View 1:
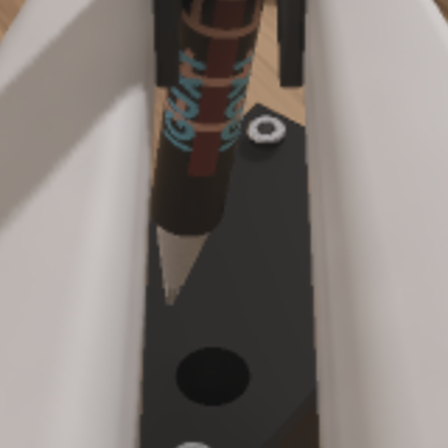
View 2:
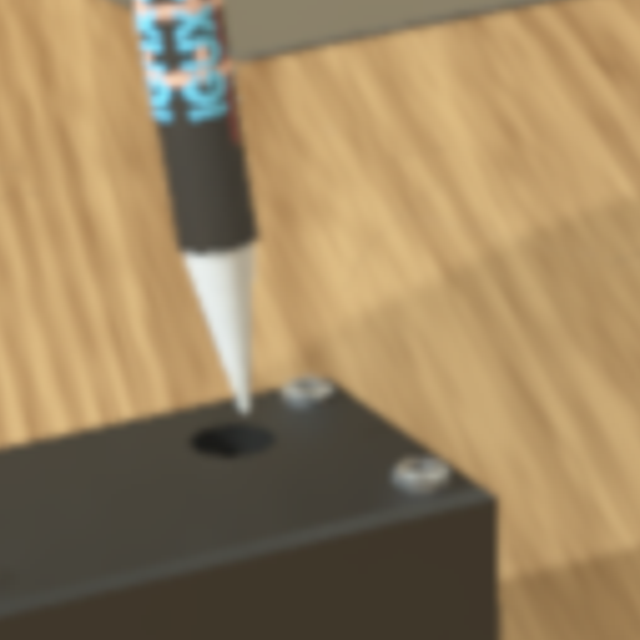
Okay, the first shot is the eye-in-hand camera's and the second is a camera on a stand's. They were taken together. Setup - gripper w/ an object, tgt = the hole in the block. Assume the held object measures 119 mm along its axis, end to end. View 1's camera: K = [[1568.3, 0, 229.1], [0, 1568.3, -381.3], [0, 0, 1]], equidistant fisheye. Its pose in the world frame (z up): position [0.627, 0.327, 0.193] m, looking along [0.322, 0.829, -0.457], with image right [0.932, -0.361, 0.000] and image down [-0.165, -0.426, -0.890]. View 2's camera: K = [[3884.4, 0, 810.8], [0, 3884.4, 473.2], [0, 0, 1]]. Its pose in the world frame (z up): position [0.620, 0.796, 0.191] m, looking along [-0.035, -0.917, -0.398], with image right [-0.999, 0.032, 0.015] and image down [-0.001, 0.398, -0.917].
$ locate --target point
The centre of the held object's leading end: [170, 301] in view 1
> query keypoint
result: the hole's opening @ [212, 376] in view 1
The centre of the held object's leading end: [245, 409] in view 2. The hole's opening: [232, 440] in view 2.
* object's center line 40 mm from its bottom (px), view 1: [210, 65]
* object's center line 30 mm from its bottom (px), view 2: [197, 118]
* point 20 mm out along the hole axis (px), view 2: [223, 255]
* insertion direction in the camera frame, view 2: [-0.02, 0.92, 0.40]
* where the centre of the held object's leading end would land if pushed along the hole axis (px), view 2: [248, 470]
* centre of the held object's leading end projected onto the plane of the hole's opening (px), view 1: [171, 334]

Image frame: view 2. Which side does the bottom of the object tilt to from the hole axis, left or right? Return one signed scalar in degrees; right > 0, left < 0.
6

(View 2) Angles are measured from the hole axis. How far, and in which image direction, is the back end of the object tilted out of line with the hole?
6° to the left

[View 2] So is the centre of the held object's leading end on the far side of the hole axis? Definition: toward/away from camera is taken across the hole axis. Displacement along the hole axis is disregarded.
no

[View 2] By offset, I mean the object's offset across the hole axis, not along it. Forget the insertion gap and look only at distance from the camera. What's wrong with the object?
Too close to the camera.

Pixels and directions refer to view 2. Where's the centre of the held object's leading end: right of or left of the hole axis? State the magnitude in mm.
right, 1.5 mm

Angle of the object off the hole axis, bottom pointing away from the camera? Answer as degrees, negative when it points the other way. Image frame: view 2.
-4

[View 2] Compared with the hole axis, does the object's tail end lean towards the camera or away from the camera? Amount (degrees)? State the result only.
away, 4 degrees

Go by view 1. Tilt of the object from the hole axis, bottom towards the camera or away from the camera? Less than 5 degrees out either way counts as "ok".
ok
